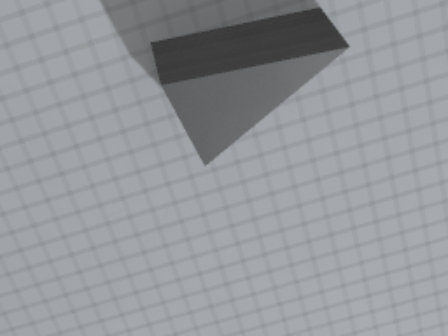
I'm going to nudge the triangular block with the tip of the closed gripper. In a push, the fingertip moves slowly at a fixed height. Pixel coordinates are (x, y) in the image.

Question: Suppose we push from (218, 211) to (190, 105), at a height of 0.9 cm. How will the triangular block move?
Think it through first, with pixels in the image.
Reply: In the image, it goes mostly up.
The center of mass is at (228, 78). Projected to the push's height, it's at (223, 66).
The push's line passes left of the center of mass.
Pushing up, left of the center of mass, turns it clockwise.
Answer: It slides, and turns clockwise by about 25° (seen from above).
